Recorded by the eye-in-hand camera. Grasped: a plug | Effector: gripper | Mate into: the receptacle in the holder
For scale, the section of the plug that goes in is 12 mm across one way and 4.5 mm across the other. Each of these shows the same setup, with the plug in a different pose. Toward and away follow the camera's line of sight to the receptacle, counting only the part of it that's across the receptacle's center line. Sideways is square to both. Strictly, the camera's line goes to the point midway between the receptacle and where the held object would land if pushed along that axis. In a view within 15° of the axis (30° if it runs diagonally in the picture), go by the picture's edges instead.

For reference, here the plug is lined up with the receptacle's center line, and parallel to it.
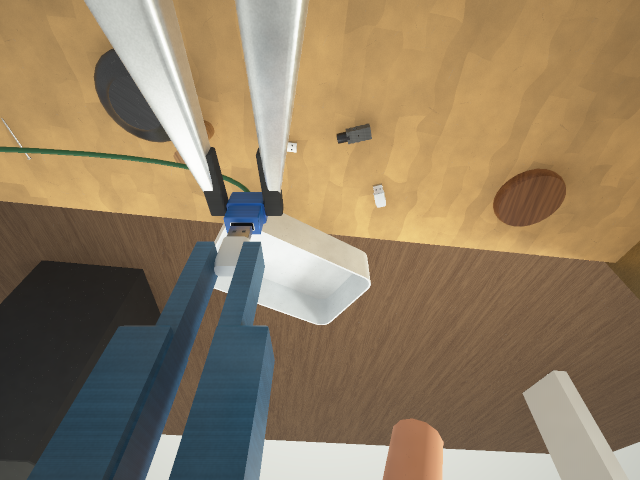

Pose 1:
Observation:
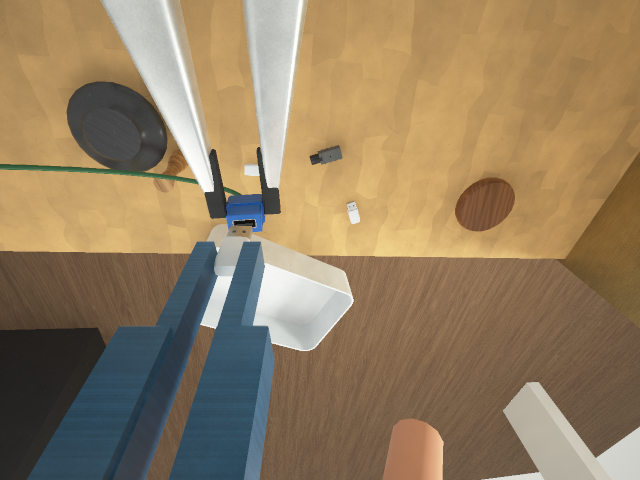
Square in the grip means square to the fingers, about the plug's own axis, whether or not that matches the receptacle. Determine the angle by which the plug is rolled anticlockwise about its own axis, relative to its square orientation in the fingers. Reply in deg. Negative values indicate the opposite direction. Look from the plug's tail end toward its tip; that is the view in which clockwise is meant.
-1
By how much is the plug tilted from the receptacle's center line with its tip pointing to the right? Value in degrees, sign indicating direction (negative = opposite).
6
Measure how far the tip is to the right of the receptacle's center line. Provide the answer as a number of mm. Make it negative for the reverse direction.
-1.2
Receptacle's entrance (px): [244, 224]
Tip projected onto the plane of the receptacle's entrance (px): [242, 222]
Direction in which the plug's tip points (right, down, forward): [0.00, -0.64, 0.77]

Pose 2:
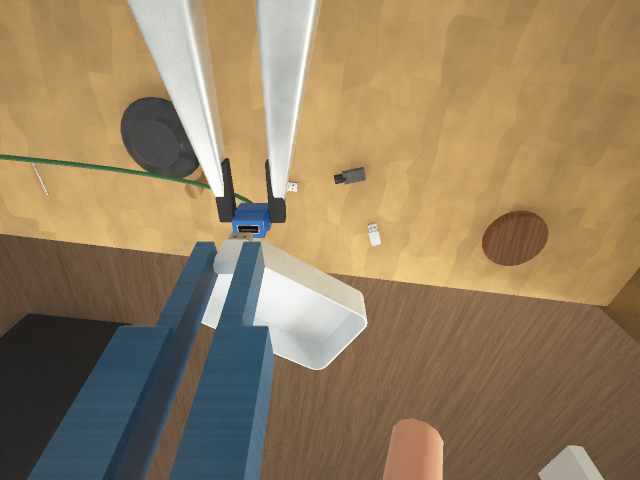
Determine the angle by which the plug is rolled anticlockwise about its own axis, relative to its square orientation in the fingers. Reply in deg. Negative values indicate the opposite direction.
0
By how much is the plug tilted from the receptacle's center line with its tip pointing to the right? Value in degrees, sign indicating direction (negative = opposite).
0
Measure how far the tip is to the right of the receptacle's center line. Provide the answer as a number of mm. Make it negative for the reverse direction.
-1.4
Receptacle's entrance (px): [248, 229]
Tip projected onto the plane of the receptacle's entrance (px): [248, 224]
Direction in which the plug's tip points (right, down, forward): [0.00, -0.47, 0.88]

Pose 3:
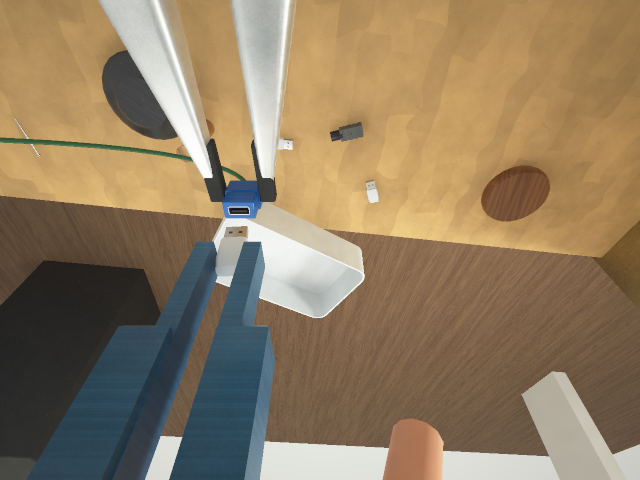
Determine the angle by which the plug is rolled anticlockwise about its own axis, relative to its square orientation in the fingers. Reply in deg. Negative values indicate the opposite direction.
0
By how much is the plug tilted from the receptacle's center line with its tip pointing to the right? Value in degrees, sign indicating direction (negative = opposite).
-5
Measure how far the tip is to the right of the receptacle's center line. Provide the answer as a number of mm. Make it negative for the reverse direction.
3.0
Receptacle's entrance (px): [239, 210]
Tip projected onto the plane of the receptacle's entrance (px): [245, 206]
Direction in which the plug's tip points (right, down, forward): [-0.09, -0.62, 0.78]

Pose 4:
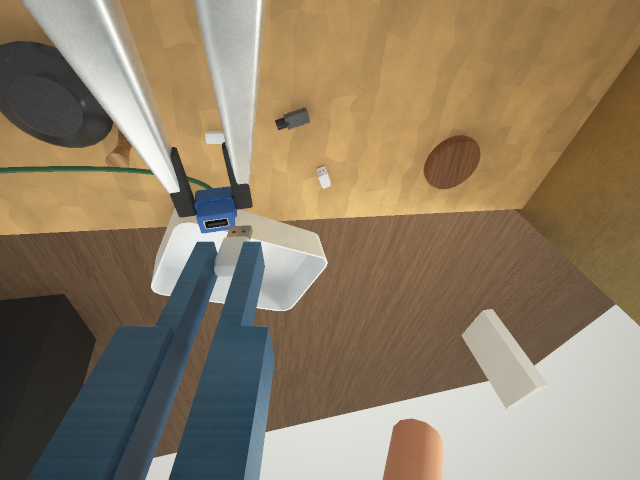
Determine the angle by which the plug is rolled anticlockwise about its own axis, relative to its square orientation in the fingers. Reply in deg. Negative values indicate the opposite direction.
2
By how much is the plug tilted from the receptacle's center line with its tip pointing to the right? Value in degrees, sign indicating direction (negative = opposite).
15
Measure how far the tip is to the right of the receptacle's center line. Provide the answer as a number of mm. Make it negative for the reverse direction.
13.6
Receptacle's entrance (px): [216, 223]
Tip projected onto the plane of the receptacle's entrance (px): [240, 220]
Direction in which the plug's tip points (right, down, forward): [0.00, -0.64, 0.77]

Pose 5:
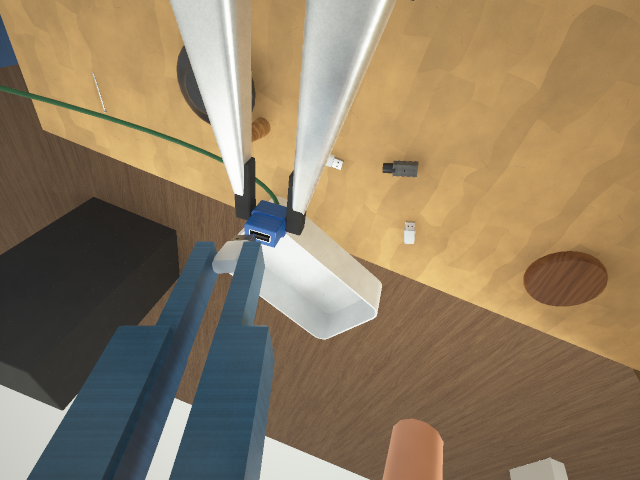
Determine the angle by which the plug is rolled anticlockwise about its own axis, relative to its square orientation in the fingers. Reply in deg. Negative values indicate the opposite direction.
5
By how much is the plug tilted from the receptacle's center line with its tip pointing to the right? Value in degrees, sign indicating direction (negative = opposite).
-1
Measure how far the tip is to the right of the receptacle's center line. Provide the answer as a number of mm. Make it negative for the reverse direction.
-5.9
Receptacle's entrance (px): [259, 236]
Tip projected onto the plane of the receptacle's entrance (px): [250, 231]
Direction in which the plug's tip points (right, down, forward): [0.06, -0.42, 0.91]

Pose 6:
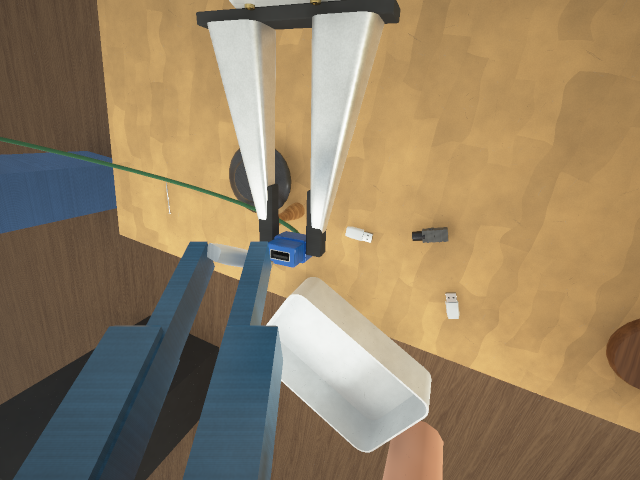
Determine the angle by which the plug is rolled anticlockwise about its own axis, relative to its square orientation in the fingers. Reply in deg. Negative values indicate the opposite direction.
-24
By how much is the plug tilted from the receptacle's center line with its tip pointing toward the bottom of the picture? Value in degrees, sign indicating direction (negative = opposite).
31
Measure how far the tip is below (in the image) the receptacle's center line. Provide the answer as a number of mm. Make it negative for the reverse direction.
-0.8
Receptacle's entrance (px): [279, 255]
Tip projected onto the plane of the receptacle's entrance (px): [277, 255]
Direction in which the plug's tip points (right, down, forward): [0.61, 0.18, 0.77]

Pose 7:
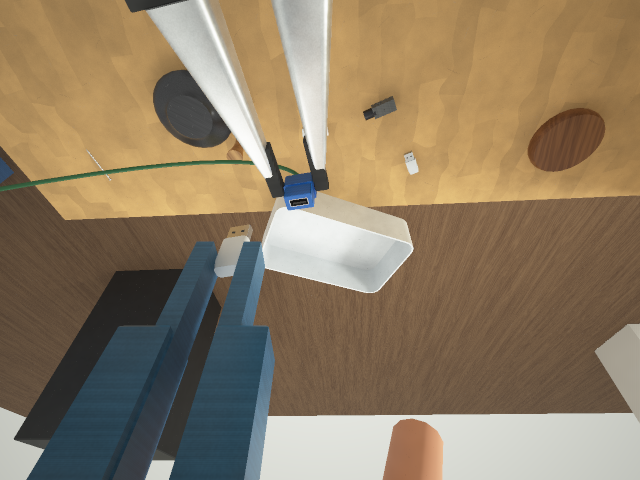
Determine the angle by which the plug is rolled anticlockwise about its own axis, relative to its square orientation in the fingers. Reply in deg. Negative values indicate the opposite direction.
11
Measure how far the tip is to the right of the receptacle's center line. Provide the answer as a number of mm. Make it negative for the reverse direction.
-31.6
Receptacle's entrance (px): [299, 202]
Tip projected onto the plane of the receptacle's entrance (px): [255, 184]
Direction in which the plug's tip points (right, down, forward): [0.00, -0.64, 0.77]
